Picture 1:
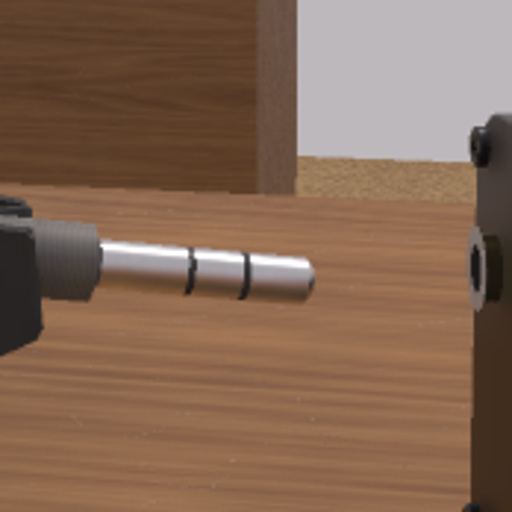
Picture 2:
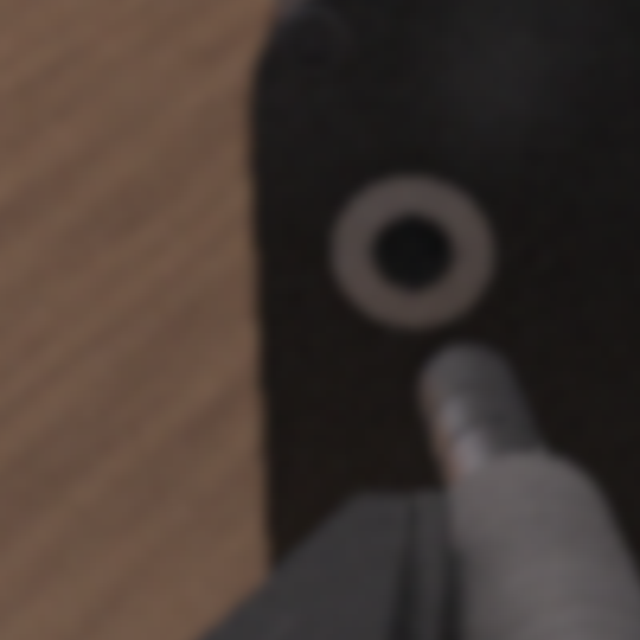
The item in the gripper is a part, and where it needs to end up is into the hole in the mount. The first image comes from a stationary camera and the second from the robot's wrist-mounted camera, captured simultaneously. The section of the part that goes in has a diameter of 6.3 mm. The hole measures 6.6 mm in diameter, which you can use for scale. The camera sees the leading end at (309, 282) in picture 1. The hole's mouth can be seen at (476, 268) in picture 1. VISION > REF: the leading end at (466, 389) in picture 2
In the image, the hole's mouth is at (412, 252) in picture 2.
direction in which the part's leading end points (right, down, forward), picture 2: [-0.12, -0.29, 0.95]
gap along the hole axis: 23.9 mm
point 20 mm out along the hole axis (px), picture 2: (396, 361)
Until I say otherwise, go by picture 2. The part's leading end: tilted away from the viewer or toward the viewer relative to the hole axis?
away
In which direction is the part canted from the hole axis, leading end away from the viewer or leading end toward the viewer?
away
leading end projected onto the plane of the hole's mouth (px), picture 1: (484, 278)
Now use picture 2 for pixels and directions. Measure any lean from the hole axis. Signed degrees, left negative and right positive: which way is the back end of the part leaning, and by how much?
+7°
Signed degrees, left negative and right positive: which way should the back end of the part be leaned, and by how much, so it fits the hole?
-7°
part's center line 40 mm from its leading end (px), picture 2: (544, 603)
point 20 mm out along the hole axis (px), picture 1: (332, 271)
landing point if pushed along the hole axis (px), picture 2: (478, 256)
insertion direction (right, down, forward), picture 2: [0.02, -0.42, 0.91]
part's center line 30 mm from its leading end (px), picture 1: (89, 263)
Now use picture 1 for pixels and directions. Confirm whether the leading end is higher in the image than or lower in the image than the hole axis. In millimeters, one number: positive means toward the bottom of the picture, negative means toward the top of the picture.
1.3
